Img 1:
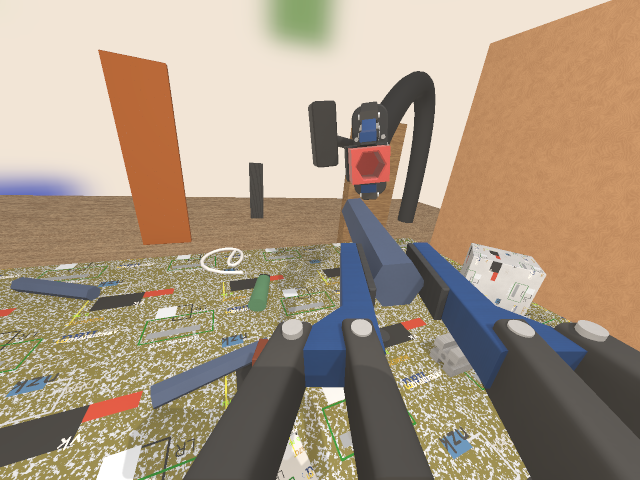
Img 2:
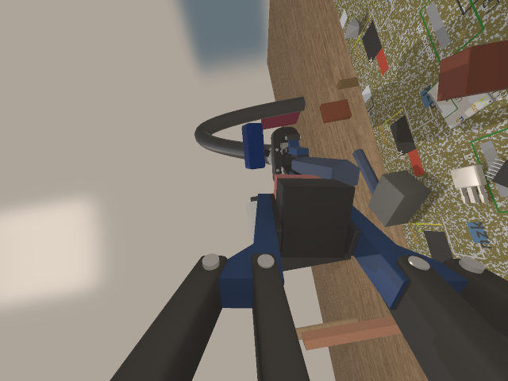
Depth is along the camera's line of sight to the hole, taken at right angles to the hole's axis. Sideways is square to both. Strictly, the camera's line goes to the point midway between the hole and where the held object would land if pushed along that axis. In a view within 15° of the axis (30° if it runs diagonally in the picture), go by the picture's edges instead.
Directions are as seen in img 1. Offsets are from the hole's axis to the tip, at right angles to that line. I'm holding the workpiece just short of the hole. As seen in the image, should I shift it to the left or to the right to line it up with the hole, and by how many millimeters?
To the right, 10 mm
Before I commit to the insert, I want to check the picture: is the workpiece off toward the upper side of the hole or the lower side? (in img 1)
It's off toward the lower side in the picture.
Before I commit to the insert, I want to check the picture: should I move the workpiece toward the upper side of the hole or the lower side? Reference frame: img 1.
Move it toward the upper side in the picture.
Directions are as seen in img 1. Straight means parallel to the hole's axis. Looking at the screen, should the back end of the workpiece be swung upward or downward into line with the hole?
downward
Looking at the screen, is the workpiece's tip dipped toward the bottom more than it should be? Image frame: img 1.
Yes
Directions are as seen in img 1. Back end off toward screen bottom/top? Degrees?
Toward screen top, 1.8°
